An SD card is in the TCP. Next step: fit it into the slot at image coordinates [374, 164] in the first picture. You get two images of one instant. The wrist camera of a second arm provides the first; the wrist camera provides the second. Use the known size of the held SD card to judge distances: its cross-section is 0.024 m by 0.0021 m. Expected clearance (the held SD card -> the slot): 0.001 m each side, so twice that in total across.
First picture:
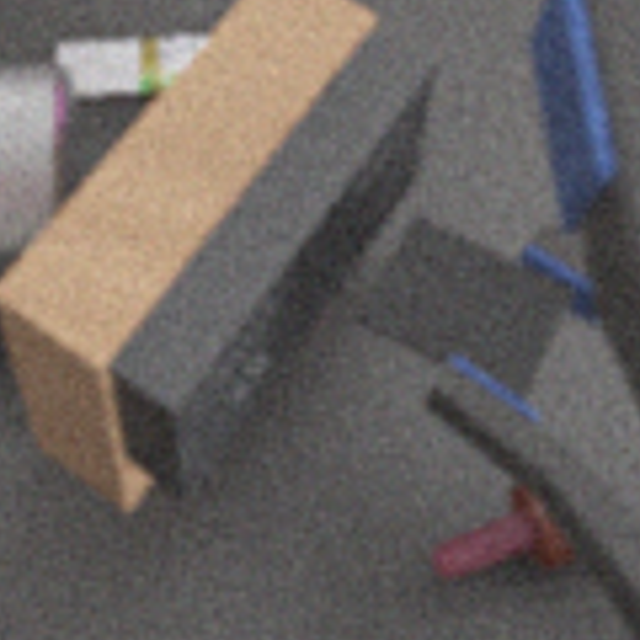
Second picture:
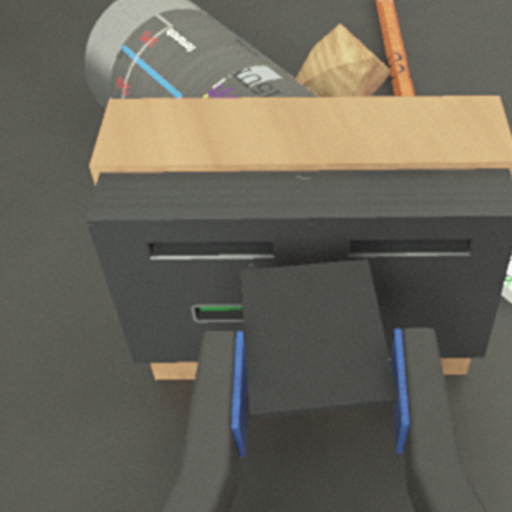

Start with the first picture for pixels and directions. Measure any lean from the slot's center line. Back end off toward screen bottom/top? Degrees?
Toward screen top, 5°
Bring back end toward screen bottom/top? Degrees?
Toward screen bottom, 5°
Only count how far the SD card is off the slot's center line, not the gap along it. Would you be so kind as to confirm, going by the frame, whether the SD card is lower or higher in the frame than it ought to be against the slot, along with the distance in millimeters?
Lower, 15.5 mm
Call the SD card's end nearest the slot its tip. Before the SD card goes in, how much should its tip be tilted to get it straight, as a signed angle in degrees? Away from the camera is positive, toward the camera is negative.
+2°
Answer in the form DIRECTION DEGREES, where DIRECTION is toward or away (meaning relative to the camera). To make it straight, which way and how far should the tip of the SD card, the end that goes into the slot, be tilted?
away 2
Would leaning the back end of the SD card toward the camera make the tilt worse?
No
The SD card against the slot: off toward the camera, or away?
toward the camera
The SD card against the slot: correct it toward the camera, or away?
away
